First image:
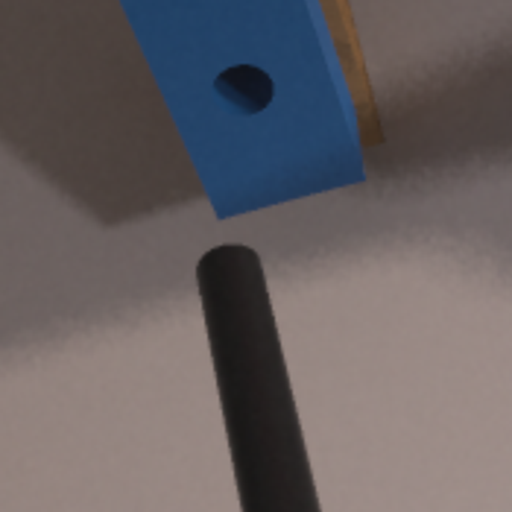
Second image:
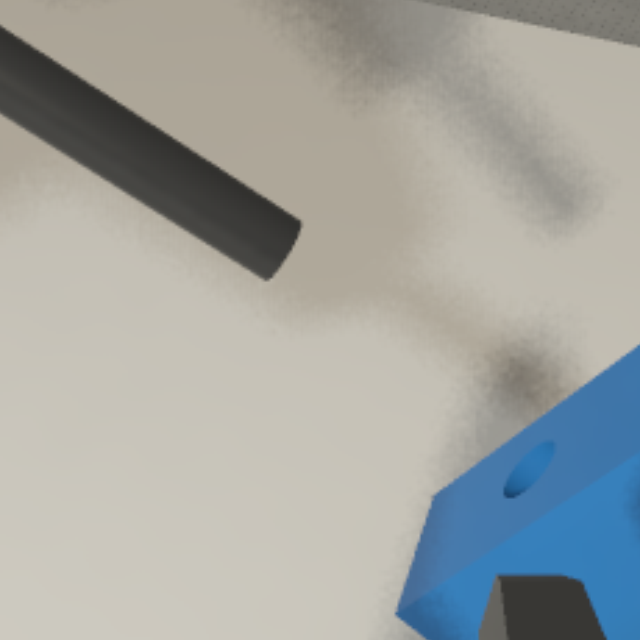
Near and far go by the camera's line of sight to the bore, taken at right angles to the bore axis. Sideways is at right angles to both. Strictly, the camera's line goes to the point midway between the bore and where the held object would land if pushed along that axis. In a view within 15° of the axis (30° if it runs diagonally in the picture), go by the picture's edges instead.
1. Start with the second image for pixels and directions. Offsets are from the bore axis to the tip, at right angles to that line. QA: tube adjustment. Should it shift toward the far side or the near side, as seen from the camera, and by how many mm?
Near side, 3 mm

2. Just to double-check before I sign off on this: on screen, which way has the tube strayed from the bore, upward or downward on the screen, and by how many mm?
Upward, 1 mm

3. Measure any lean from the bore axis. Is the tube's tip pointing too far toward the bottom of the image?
No
